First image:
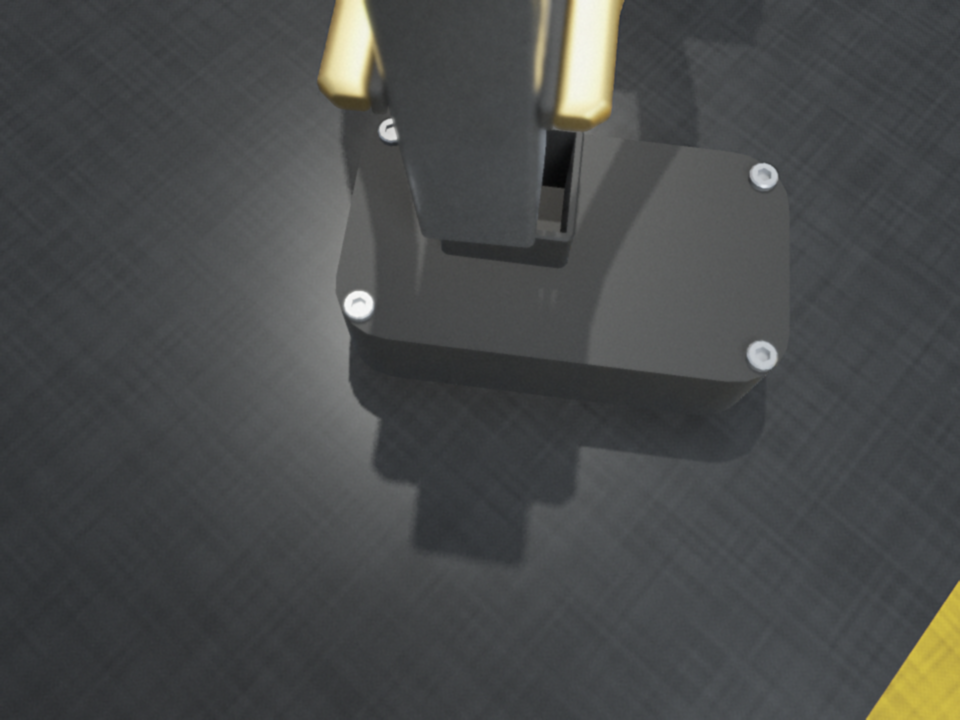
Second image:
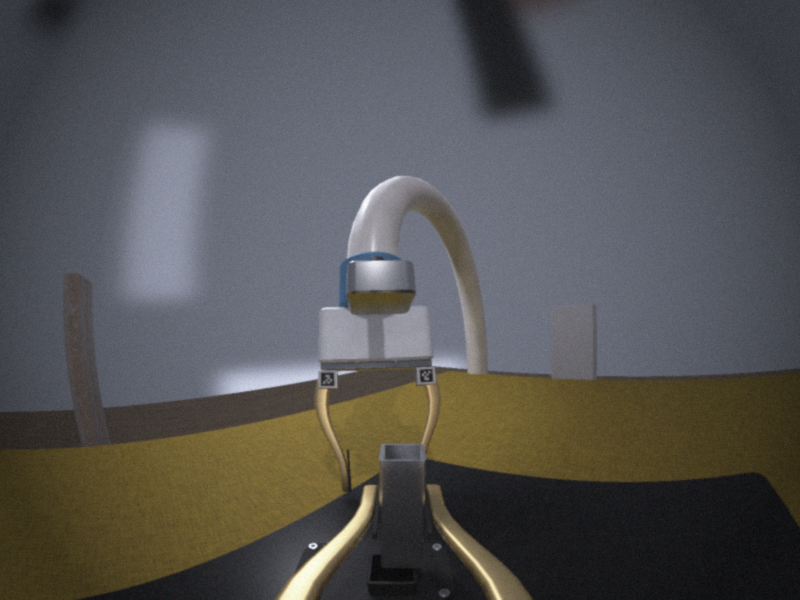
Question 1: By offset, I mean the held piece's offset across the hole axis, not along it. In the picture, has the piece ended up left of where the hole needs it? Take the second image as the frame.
No

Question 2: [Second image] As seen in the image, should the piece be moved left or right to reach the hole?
Left

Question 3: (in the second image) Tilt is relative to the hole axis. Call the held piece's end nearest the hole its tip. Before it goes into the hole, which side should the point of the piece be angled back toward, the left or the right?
It should be angled back toward the right.

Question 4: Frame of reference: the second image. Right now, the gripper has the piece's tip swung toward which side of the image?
Left

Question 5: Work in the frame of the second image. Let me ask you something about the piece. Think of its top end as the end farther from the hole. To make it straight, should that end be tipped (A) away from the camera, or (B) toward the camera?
B

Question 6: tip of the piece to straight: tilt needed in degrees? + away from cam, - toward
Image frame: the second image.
+2.5°

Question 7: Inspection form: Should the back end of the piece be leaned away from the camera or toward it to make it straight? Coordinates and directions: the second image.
The back end should be leaned 2.5° toward the camera.

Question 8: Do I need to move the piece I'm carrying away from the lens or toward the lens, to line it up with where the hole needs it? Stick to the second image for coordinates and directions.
I need to move it toward the lens.

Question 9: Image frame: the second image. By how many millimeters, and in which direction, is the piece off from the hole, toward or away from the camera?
5.7 mm away from the camera
